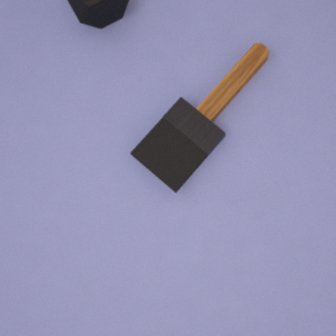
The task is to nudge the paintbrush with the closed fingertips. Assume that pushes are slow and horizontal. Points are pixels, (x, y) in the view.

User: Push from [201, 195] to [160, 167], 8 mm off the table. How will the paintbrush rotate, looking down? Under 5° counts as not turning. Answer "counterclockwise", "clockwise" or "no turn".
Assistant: clockwise
